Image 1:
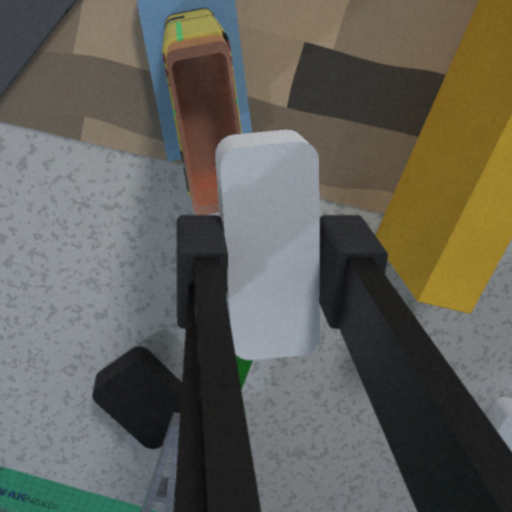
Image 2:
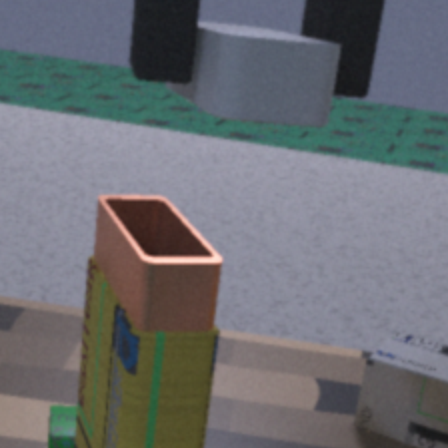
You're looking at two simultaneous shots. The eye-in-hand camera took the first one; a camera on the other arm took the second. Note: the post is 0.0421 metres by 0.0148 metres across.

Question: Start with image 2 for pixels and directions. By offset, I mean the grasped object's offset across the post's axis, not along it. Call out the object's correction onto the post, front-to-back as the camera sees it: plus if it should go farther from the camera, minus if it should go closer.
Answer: +13.9 mm
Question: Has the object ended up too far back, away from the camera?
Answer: No
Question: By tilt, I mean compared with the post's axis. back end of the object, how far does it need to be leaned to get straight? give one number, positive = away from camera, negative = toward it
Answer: -4°
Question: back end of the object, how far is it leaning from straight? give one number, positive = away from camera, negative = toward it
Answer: +4°
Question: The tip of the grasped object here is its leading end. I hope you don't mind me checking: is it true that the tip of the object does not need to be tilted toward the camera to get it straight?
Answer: Yes
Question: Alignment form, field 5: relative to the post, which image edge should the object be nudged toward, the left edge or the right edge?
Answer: Left edge
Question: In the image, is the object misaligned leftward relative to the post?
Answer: No
